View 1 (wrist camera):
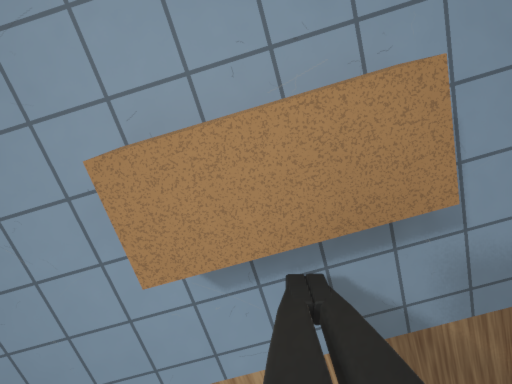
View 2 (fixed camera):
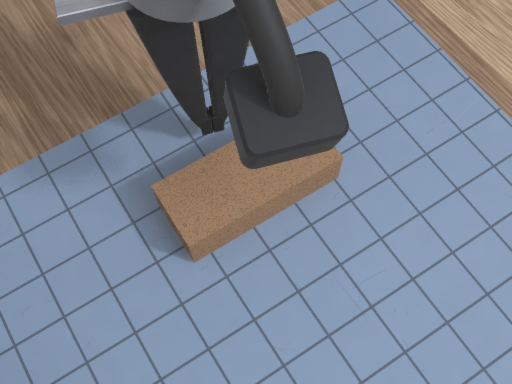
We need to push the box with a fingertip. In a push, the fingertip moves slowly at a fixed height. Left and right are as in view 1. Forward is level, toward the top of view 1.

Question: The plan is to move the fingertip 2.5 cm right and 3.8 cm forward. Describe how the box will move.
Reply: It slides, and turns counterclockwise by about 15° (seen from above).

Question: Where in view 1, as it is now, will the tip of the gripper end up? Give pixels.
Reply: (381, 186)

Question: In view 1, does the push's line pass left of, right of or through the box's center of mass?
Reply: Right of it

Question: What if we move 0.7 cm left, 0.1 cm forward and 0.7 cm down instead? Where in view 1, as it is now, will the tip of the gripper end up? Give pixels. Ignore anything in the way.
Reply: (284, 272)
